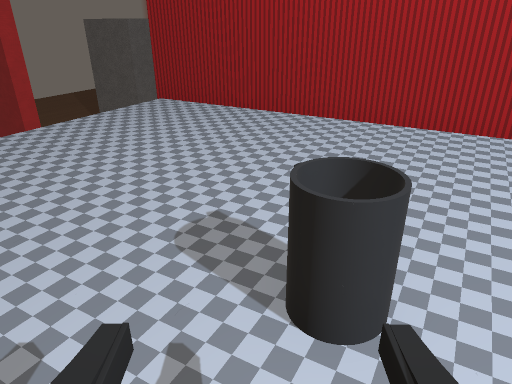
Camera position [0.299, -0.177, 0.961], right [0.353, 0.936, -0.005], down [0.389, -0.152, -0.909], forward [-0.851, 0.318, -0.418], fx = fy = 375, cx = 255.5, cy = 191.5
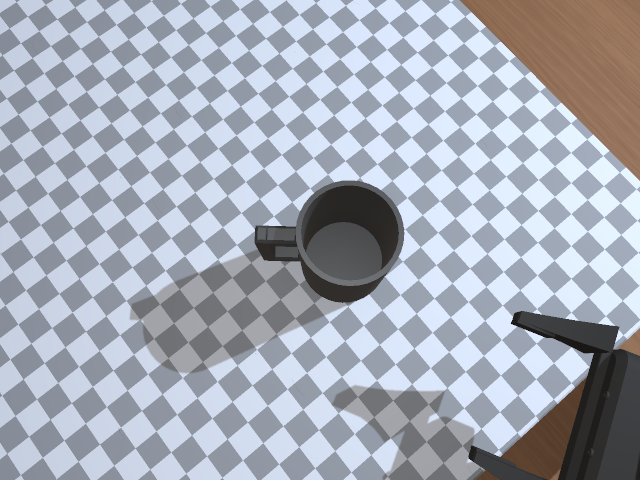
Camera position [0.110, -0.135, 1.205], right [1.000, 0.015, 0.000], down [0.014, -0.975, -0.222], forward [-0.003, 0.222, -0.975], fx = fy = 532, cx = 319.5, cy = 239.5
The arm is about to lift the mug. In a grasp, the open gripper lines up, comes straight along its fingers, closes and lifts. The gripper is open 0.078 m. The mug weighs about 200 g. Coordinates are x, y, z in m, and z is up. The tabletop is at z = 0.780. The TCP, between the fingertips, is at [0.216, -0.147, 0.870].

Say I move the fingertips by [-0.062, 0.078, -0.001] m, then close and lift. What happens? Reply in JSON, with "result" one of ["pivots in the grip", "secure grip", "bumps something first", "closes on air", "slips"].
{"result": "slips"}

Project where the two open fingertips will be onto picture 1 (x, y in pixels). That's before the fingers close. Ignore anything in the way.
[278, 211] and [428, 211]

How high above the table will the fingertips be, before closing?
0.090 m

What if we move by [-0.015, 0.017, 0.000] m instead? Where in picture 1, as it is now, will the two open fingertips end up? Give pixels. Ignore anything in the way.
[177, 292] and [392, 293]
